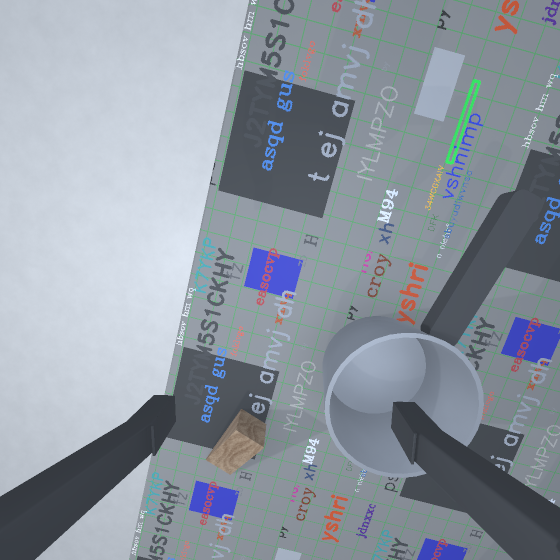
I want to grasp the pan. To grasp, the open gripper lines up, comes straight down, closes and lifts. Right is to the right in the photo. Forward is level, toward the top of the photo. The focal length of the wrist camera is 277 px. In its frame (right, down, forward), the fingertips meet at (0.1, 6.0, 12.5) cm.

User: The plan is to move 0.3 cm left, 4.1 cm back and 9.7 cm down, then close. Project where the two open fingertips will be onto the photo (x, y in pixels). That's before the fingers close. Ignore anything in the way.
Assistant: (220, 382) and (339, 385)

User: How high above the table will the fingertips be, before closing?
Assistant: 4.5 cm

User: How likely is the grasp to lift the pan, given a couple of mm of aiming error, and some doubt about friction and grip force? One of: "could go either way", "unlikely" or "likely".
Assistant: likely

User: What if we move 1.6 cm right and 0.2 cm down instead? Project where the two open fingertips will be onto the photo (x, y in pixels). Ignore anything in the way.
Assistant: (211, 406) and (426, 412)

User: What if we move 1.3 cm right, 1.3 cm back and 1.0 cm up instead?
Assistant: (197, 451) and (429, 458)

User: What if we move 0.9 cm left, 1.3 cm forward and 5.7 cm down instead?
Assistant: (194, 337) and (345, 341)

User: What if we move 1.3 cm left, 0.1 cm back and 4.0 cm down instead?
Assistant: (181, 368) and (344, 372)

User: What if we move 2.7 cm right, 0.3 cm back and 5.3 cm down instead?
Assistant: (250, 363) and (402, 367)

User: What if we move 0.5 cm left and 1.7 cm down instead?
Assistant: (179, 388) and (369, 393)
